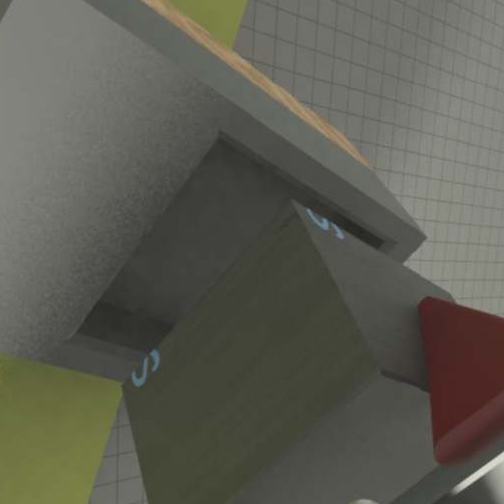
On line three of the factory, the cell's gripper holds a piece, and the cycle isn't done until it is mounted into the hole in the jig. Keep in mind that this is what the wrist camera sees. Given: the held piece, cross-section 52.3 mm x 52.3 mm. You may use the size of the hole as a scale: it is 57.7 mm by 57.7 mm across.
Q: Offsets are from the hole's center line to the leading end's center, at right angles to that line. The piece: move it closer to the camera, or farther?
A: Farther
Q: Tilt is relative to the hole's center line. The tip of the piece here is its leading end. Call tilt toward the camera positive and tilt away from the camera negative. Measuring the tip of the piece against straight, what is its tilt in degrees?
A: +2°
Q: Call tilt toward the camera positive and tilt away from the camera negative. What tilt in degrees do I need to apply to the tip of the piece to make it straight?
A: -2°
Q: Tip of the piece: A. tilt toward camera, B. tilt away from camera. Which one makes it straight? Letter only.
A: B
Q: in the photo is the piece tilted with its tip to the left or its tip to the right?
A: right
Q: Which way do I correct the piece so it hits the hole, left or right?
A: left
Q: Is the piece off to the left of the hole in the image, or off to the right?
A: It's off to the right.
